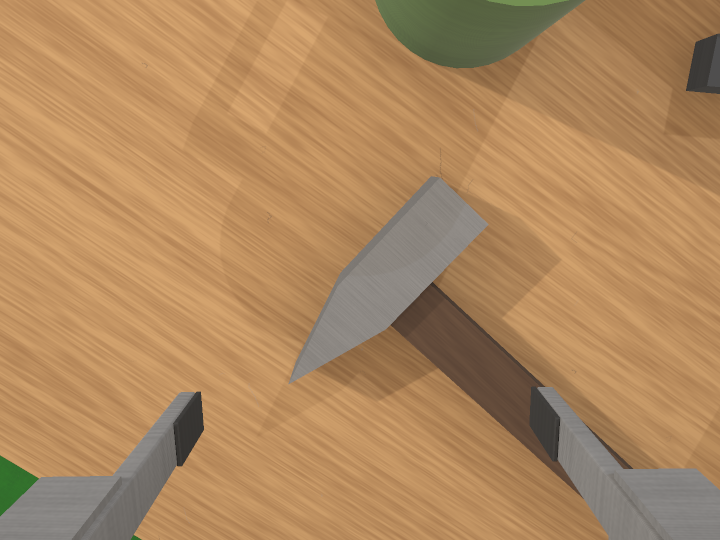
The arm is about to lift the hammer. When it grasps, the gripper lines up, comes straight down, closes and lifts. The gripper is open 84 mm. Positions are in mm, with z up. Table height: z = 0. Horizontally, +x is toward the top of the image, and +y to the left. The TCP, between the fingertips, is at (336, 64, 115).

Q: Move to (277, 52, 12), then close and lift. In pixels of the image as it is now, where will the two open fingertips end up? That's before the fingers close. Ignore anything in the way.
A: (300, 425) and (477, 422)

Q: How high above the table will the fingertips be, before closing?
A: 12 mm

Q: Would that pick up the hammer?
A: No
